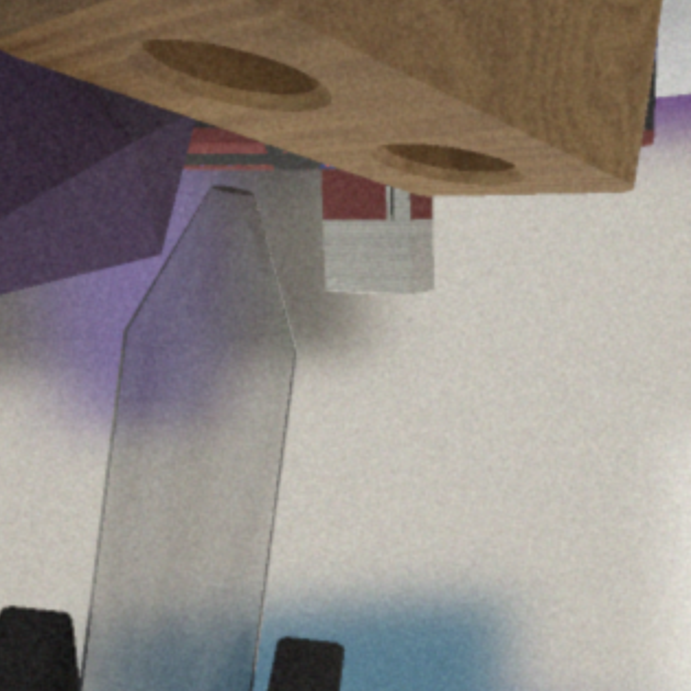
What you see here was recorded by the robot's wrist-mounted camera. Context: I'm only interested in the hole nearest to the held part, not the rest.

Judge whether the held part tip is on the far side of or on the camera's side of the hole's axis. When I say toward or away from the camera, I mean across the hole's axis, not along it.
camera's side
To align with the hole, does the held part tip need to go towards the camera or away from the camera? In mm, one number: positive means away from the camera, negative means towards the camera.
2.2
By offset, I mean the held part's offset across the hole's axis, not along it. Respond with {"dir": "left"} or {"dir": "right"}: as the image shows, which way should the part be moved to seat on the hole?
{"dir": "left"}
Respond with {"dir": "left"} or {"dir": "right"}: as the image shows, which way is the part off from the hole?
{"dir": "right"}
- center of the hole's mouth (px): (231, 79)
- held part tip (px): (232, 190)
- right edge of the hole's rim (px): (317, 98)
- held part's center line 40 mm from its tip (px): (177, 616)
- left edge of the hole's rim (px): (140, 58)
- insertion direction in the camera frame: [0.14, -0.99, -0.03]
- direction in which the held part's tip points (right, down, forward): [0.14, -0.99, -0.03]
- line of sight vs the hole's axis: 75.0 deg
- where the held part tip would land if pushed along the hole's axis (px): (248, 76)
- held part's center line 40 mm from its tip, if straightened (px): (174, 615)
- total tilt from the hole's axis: 0.4 deg
